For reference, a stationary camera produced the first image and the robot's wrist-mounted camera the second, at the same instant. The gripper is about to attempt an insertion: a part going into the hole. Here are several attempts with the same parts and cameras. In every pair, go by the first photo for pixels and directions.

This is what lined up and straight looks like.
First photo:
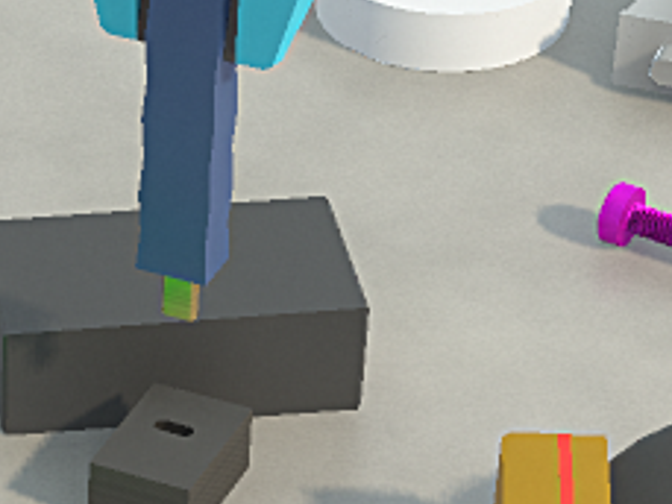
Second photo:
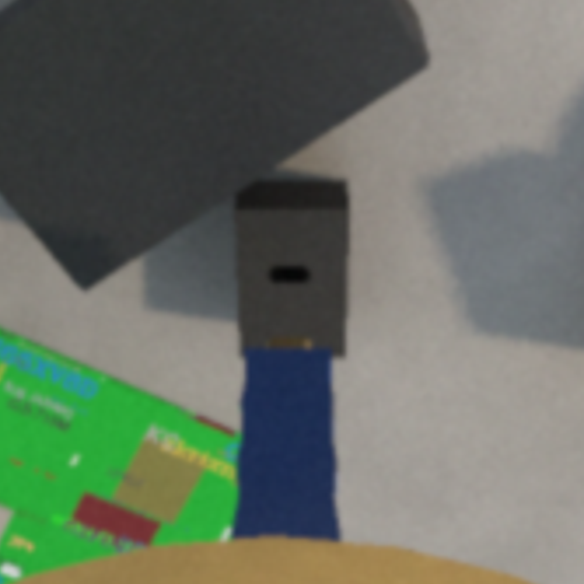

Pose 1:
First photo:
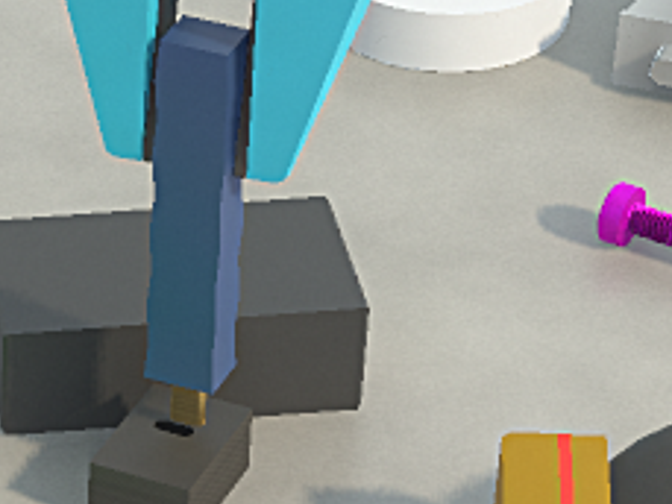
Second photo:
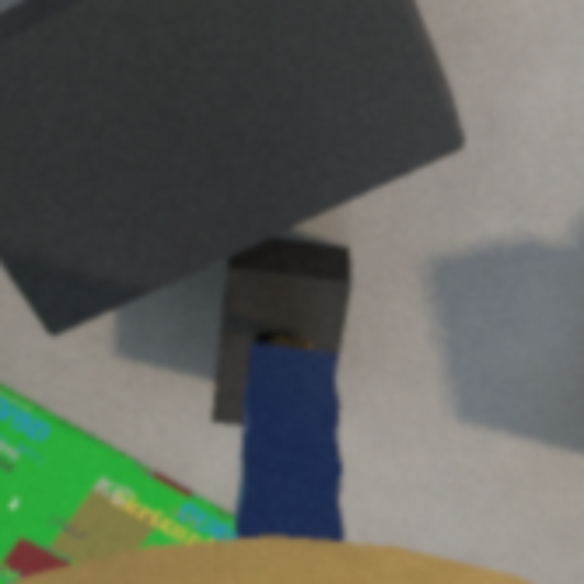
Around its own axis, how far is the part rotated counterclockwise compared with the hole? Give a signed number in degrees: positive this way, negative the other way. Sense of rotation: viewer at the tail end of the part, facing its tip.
+0.4
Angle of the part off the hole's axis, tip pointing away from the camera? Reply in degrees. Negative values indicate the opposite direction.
-0.1
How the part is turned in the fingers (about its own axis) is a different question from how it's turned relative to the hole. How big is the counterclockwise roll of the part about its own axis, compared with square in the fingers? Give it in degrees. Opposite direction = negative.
-7.3
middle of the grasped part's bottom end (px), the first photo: x=187, y=420

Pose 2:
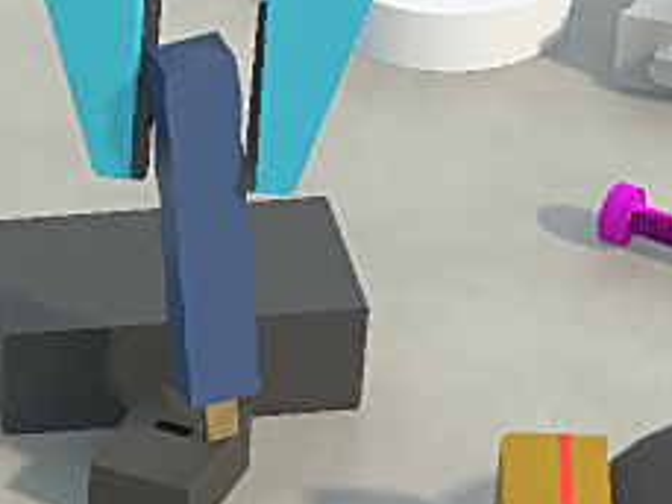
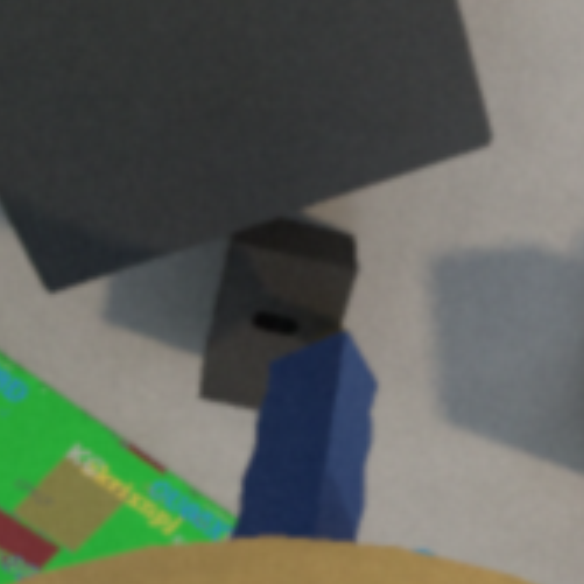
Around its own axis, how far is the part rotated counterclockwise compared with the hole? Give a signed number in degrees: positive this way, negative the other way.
+42.7
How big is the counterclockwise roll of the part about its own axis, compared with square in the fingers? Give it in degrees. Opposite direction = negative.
+28.7
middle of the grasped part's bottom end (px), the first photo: x=220, y=435

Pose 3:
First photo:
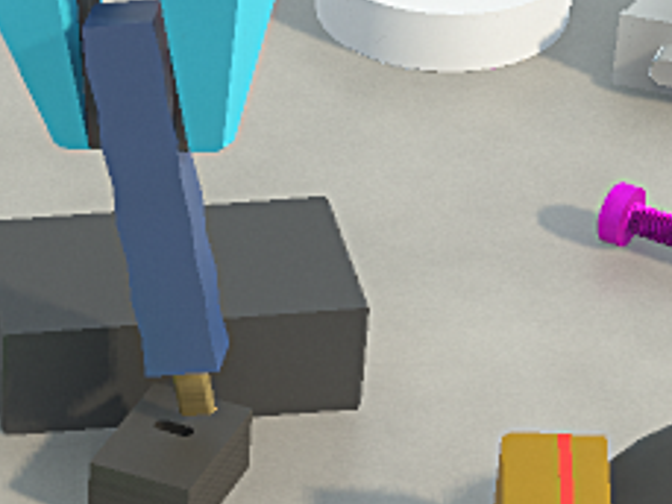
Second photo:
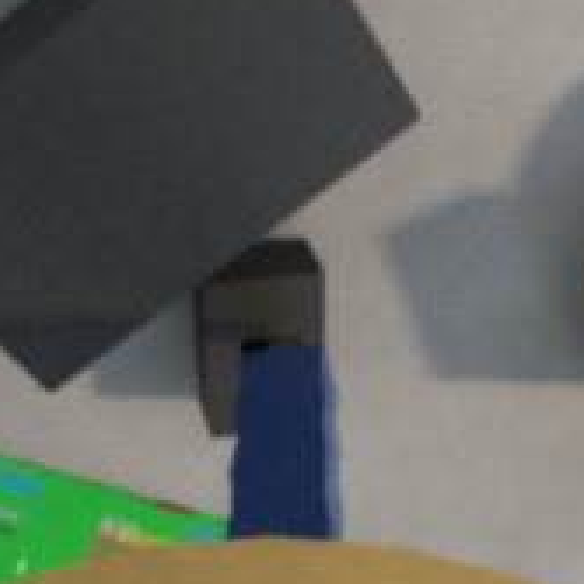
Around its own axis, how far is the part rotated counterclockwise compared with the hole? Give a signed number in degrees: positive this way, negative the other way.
+13.1
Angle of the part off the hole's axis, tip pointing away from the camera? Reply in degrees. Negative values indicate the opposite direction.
-5.4
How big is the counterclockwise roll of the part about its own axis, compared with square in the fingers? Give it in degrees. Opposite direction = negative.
+13.1
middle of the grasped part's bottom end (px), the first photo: x=197, y=412
